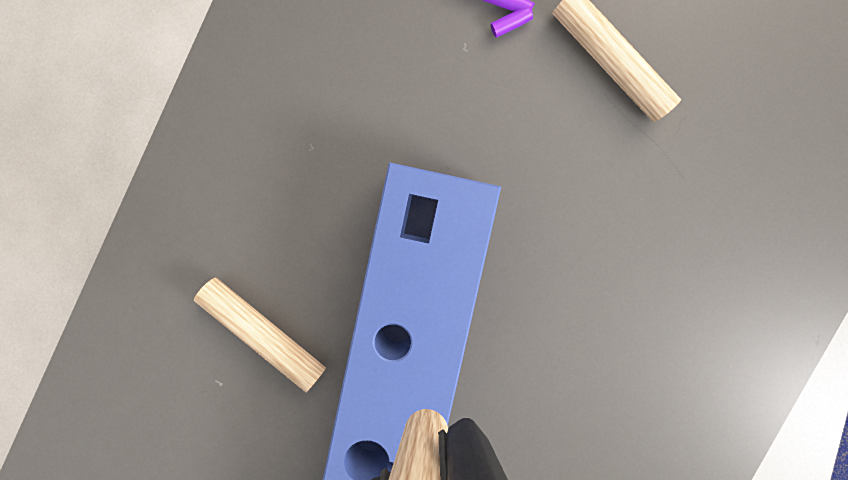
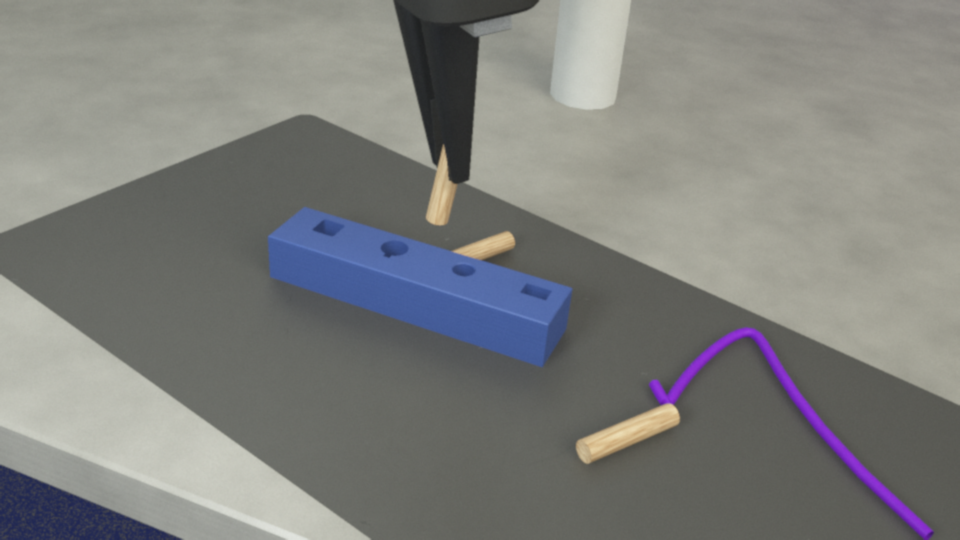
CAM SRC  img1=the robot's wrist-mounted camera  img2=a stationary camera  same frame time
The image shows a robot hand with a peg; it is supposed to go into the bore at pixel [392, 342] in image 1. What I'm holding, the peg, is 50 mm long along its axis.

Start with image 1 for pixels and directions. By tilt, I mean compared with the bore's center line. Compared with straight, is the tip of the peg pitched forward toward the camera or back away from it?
The tip is pitched back away from the camera.

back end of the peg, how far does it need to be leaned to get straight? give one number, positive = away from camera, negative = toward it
+9°

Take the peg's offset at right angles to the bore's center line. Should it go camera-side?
Yes.

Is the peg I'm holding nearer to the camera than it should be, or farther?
It's farther than it should be.

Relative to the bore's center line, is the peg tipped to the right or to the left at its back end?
Left
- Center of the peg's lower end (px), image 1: (426, 431)
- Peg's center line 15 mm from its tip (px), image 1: (423, 451)
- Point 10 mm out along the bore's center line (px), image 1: (389, 352)
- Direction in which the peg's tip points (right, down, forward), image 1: [0.05, 0.09, 0.99]
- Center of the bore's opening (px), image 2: (463, 269)
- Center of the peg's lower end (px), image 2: (436, 218)
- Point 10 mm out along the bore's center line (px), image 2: (465, 252)
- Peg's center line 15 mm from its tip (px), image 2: (443, 191)
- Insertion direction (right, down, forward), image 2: [-0.07, 0.83, 0.56]
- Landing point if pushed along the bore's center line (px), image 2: (433, 276)
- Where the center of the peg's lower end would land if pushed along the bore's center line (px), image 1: (428, 383)
